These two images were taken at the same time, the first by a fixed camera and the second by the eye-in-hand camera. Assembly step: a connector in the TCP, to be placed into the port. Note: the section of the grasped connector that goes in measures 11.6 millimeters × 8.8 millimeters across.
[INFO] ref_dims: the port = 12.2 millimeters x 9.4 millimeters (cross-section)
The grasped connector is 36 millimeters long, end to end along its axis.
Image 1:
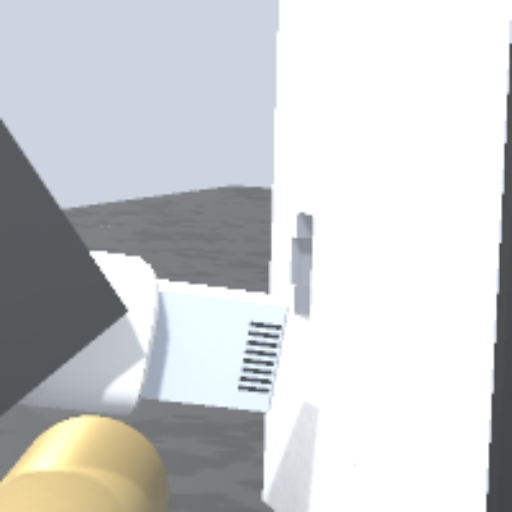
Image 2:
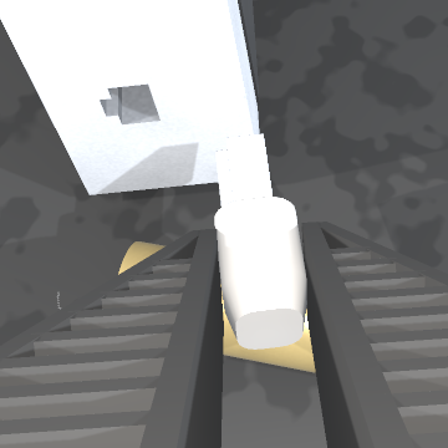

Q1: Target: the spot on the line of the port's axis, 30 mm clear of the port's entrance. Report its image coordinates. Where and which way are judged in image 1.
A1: (45, 263)

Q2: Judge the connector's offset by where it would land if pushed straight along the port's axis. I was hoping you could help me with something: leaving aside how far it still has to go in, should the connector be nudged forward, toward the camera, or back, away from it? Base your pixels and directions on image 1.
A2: back

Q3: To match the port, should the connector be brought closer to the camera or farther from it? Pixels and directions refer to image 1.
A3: Farther

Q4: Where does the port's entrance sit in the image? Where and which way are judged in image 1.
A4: (303, 265)

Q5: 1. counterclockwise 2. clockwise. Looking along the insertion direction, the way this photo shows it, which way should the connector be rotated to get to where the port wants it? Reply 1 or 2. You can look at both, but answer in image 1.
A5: 1

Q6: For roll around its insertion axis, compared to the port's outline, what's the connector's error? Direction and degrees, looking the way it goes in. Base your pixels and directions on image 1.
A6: Clockwise 4°

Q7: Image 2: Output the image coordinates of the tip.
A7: (246, 155)

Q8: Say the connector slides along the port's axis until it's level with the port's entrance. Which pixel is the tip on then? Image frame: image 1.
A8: (345, 352)

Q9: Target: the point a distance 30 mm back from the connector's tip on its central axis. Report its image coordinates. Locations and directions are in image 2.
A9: (265, 298)

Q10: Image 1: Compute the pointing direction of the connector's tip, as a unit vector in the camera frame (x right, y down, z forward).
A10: [0.92, 0.11, 0.37]

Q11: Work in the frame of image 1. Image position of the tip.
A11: (270, 353)

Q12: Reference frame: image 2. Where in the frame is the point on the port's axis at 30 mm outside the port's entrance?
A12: (135, 257)

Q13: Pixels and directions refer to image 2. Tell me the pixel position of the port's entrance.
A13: (134, 105)

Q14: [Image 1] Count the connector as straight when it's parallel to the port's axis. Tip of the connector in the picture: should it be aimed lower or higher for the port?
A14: higher

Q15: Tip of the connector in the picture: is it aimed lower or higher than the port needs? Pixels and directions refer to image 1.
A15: lower

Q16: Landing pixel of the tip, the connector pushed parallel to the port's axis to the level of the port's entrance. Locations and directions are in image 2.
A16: (243, 115)

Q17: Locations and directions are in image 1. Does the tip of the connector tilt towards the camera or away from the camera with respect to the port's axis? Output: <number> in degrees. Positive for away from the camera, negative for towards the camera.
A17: 5

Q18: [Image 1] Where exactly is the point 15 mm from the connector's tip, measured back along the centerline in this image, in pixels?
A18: (136, 336)

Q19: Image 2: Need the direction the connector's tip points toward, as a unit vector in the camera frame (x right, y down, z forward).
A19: [-0.12, -0.78, 0.61]

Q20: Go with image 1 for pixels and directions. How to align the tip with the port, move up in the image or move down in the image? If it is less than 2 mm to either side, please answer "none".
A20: Up

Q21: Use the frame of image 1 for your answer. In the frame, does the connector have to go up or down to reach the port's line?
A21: It has to go up in the frame.
